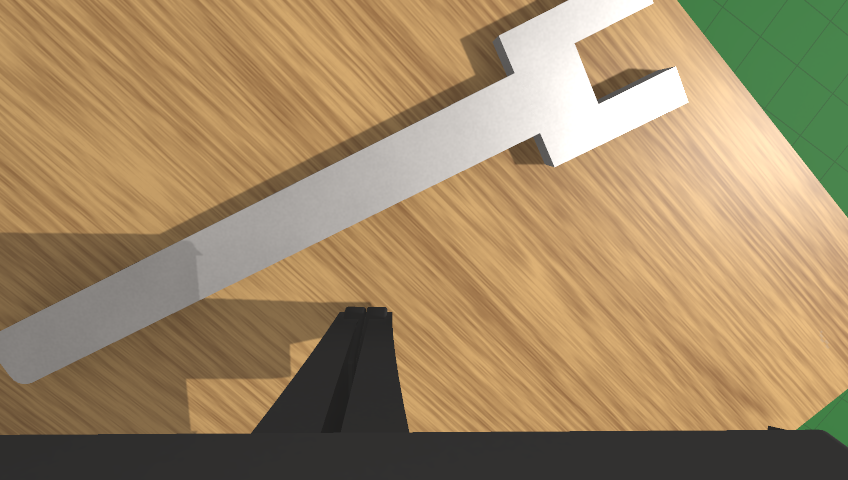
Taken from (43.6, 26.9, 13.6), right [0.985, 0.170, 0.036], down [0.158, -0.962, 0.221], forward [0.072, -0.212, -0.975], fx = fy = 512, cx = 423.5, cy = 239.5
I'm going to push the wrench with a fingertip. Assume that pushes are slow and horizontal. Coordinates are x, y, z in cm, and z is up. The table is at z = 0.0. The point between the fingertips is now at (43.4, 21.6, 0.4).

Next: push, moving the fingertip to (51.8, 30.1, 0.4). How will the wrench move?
It slides along with almost no turn.

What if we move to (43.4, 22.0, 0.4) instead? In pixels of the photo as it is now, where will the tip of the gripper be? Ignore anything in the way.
(368, 306)
